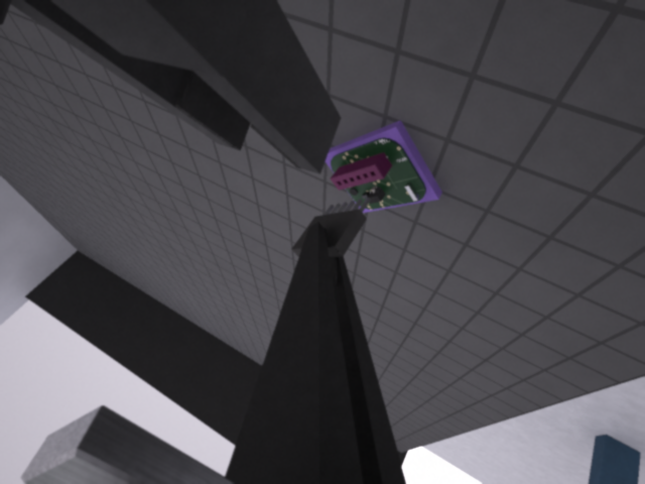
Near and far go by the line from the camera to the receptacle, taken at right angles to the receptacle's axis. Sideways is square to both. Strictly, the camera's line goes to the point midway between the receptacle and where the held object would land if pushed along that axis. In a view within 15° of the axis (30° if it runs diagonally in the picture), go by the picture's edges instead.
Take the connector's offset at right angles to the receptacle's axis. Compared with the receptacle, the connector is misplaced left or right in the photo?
Right
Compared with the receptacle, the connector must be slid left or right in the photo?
Left
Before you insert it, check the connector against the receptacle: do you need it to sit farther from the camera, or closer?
Farther
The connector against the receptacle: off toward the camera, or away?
toward the camera
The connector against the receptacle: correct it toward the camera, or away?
away
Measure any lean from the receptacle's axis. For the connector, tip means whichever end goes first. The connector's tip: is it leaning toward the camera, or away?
toward
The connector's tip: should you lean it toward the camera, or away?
away
